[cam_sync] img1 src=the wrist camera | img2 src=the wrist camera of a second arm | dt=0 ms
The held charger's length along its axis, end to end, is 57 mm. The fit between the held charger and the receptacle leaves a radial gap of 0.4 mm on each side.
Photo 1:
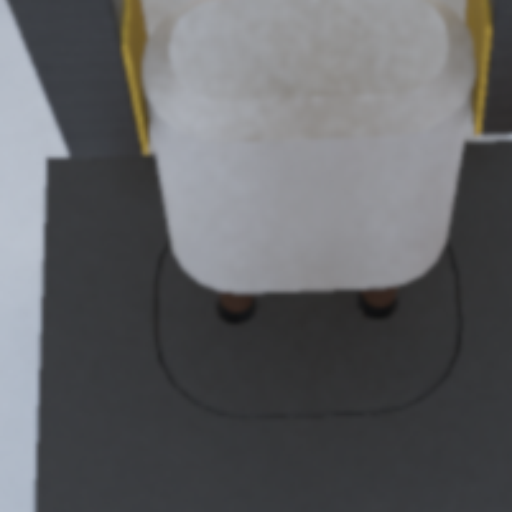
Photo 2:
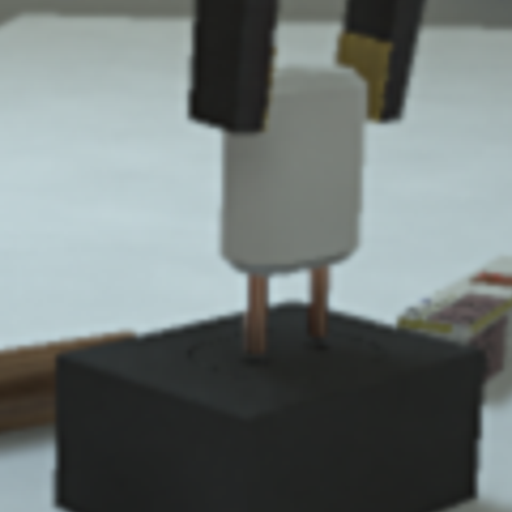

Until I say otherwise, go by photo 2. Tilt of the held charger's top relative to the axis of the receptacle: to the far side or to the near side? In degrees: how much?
0°
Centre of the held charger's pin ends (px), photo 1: x=308, y=296
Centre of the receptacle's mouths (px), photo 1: x=306, y=303
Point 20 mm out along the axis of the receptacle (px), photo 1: x=306, y=232
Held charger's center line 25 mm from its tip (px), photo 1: x=308, y=204
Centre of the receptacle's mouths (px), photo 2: x=286, y=353
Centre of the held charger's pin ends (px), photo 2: x=287, y=344
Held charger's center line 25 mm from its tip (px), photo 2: x=291, y=227
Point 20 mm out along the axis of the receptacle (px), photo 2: x=290, y=259
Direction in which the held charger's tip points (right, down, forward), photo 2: [-0.03, 0.98, 0.20]
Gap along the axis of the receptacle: 2 mm
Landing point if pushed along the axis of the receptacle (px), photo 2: x=286, y=353
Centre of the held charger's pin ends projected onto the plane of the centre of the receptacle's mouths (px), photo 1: x=308, y=302
